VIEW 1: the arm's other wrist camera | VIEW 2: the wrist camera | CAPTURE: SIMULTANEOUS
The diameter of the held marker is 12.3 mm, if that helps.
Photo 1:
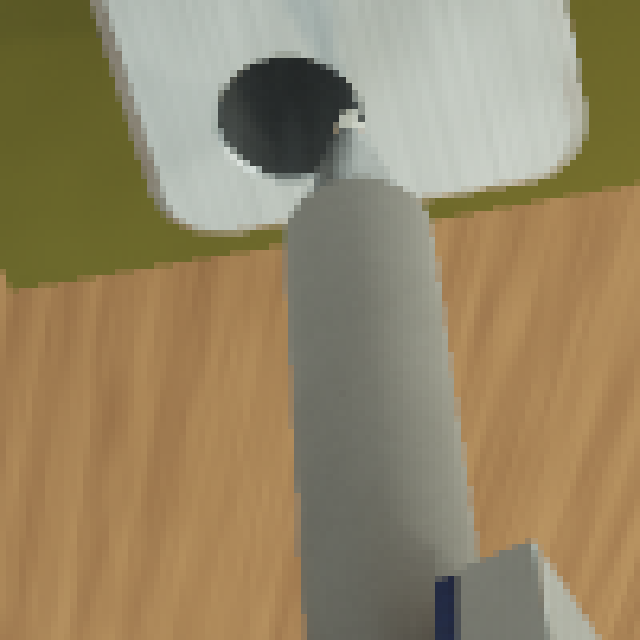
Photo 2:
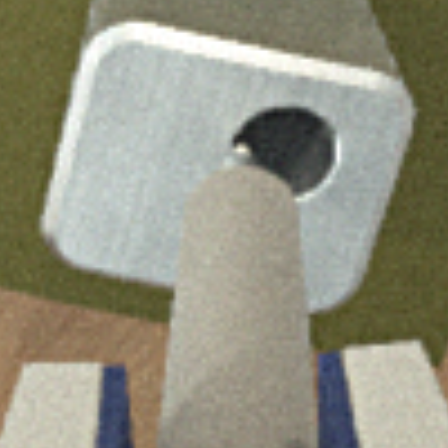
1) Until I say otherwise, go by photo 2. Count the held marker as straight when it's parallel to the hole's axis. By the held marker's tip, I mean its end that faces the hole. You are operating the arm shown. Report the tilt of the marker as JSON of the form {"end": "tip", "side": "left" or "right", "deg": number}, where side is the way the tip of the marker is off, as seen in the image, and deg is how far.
{"end": "tip", "side": "right", "deg": 2.4}

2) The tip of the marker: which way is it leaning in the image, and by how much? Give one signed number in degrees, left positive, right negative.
-2.4°

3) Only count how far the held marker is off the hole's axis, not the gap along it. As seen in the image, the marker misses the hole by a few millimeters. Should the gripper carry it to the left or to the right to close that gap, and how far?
To the right, 5.0 mm

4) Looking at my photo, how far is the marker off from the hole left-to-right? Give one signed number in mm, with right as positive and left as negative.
-5.0 mm

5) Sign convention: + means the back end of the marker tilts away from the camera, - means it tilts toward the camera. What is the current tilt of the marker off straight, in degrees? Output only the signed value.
-1.9

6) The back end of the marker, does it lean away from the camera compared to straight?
No

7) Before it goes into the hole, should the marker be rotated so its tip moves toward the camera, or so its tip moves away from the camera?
It should be rotated so its tip moves toward the camera.

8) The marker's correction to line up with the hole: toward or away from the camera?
Away

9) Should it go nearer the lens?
No
